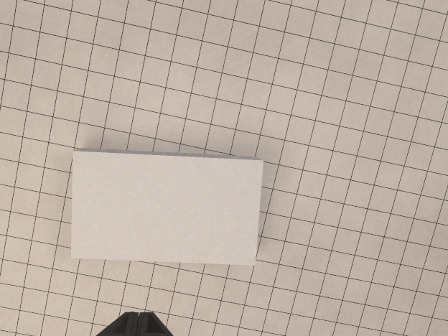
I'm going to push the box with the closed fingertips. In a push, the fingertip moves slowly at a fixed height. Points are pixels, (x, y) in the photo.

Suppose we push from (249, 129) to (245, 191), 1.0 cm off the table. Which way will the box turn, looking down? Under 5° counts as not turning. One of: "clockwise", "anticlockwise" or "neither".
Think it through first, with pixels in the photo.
In the photo, it goes mostly down.
The center of mass is at (166, 205).
The push's line passes right of the center of mass.
Pushing down, right of the center of mass, turns it clockwise.
Answer: clockwise
